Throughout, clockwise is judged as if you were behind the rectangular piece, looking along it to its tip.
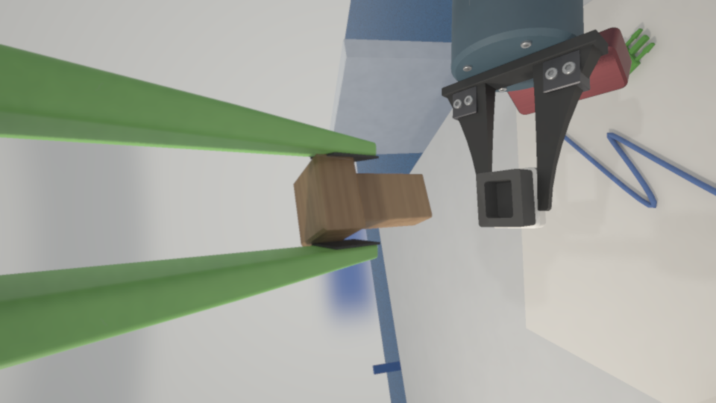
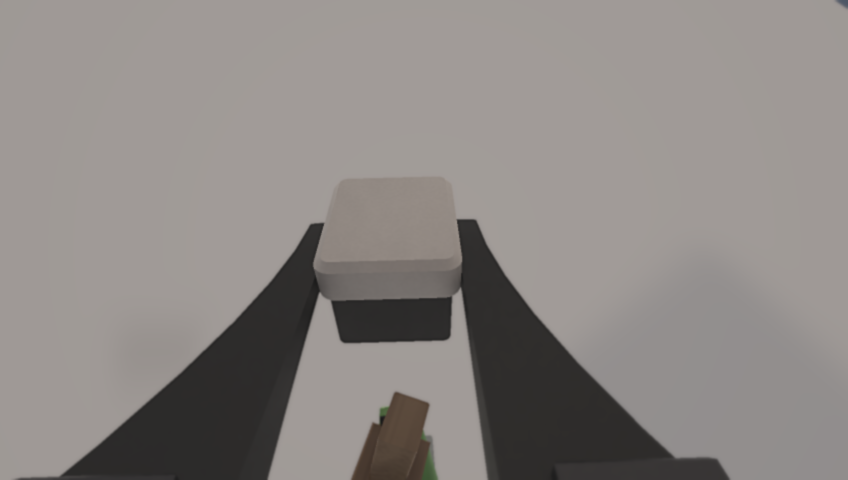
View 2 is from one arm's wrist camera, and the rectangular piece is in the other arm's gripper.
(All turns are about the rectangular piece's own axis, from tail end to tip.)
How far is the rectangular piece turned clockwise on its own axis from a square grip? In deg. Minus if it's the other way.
-18

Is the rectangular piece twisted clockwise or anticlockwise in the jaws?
Anticlockwise
